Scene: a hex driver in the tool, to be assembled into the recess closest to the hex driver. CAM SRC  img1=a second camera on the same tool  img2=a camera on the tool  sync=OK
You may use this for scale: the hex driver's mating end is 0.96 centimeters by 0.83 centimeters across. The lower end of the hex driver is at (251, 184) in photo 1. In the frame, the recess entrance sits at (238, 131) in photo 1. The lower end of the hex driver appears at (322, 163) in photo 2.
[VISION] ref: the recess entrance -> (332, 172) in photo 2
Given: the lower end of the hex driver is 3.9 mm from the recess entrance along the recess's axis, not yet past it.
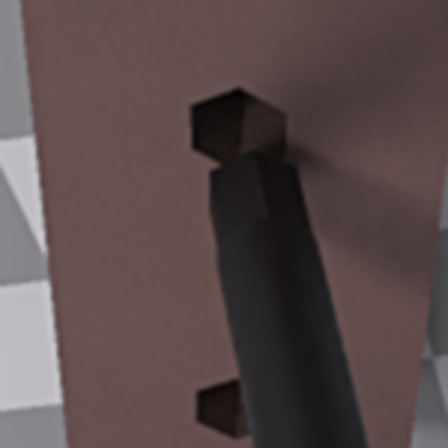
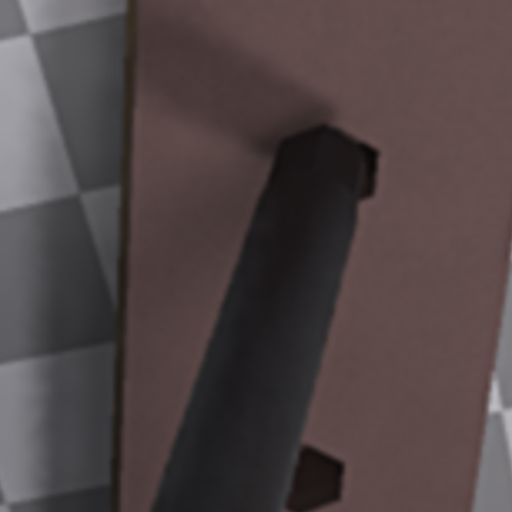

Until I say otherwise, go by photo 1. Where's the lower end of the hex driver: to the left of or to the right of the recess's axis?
right
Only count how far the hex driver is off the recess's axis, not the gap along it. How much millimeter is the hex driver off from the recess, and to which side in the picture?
2 mm to the right
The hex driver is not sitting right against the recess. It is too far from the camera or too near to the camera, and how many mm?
Too far from the camera, by 3 mm.
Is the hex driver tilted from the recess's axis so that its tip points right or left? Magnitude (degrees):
12° left
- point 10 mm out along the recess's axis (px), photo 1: (231, 201)
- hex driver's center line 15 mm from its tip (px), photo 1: (276, 294)
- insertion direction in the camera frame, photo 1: [-0.03, -0.80, 0.60]
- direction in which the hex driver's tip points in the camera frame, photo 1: [-0.24, -0.79, 0.56]
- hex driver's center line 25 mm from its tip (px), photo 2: (281, 296)
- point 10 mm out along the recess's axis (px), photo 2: (339, 222)
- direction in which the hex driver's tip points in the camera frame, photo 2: [0.27, -0.50, 0.82]
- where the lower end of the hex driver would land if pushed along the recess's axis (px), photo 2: (319, 144)
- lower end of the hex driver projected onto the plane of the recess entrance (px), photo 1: (254, 158)
